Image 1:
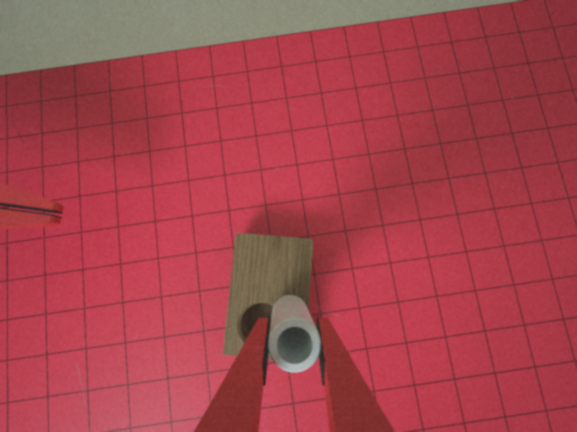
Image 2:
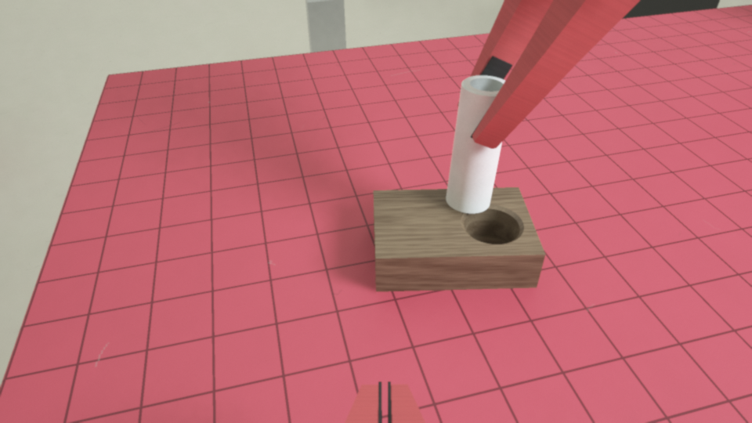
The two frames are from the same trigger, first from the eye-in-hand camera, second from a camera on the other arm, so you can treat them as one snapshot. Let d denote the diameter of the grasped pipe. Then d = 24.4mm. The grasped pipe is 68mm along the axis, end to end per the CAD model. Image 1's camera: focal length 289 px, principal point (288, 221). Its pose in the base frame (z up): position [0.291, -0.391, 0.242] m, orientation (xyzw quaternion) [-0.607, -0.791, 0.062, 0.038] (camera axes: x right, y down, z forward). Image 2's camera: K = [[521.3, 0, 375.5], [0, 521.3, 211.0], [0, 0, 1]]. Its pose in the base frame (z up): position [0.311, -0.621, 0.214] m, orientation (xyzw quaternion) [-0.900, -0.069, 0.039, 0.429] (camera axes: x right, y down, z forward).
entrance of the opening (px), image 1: (261, 325)
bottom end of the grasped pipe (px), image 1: (289, 312)
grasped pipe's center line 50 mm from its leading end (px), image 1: (293, 333)
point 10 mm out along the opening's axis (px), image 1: (259, 328)
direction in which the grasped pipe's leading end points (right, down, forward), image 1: [-0.03, 0.10, 0.99]
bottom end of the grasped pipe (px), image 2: (467, 200)
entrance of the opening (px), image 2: (492, 223)
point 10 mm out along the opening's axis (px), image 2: (494, 208)
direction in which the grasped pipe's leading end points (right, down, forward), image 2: [-0.03, 0.81, 0.59]
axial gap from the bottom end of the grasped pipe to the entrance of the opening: 0.9 mm
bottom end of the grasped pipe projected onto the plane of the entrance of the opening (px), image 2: (467, 201)
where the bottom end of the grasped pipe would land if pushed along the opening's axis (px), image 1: (289, 312)

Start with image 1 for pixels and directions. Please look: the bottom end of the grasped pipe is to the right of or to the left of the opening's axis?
right

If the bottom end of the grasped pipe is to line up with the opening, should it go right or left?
left

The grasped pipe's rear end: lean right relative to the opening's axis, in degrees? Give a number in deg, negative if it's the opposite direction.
2

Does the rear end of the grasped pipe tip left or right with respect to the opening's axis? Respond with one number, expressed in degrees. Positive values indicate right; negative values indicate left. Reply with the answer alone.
2

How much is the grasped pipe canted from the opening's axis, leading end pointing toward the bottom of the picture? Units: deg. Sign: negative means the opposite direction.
-3

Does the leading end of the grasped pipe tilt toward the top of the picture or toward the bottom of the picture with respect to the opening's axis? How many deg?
up, 3°

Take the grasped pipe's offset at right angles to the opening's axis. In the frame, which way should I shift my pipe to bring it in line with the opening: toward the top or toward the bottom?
bottom
